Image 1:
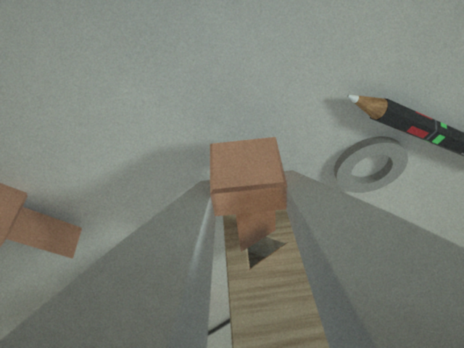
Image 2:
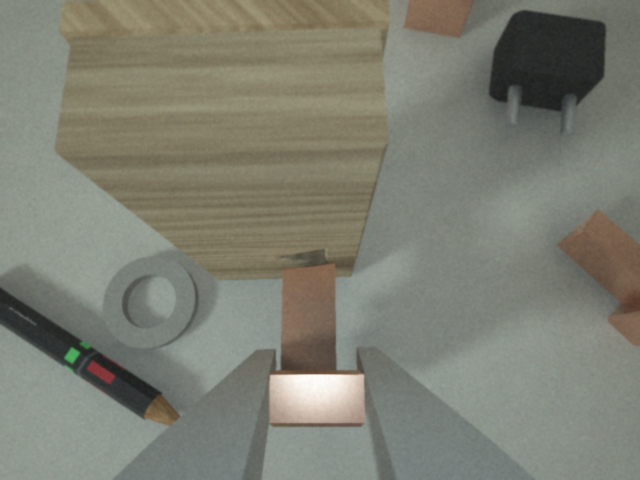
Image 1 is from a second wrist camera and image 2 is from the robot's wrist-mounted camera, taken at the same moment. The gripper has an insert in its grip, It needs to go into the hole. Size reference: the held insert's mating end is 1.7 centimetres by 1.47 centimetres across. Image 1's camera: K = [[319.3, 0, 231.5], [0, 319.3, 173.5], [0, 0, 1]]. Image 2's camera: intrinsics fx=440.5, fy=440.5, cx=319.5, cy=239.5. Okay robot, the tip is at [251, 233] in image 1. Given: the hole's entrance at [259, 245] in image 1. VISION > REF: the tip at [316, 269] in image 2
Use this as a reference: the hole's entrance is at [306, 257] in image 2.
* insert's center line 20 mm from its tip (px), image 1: [248, 202]
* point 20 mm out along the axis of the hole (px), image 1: [257, 215]
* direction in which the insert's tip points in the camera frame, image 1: [0.09, 0.69, 0.71]
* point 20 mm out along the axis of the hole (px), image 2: [307, 331]
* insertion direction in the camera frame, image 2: [-0.02, -0.96, 0.27]
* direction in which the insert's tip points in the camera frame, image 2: [0.00, -0.96, 0.28]
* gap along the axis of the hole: 2.1 mm
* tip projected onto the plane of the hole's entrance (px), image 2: [316, 261]
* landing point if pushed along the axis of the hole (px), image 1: [251, 236]
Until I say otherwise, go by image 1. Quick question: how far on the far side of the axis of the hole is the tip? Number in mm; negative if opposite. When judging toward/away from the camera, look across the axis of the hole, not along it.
4.9
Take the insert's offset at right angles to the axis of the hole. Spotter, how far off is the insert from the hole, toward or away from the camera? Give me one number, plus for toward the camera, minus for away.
-4.9 mm
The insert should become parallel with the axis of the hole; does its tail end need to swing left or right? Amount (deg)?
left, 1 degree
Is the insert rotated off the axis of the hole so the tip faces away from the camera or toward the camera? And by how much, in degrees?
0 degrees
